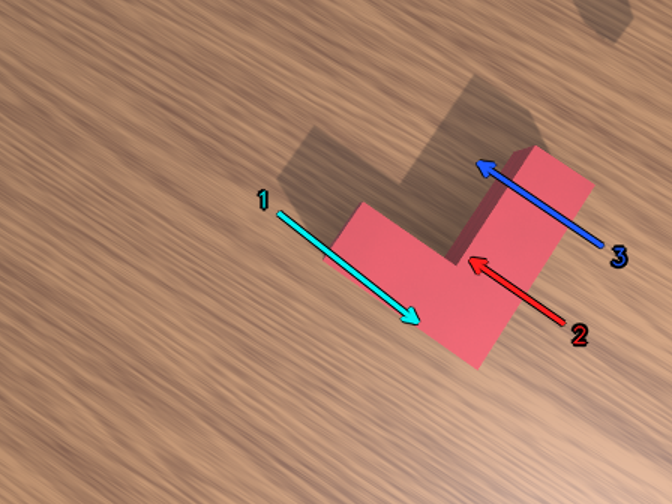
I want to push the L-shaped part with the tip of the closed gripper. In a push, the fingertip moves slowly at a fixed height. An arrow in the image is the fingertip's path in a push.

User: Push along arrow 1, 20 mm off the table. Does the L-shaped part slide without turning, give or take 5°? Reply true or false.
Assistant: false
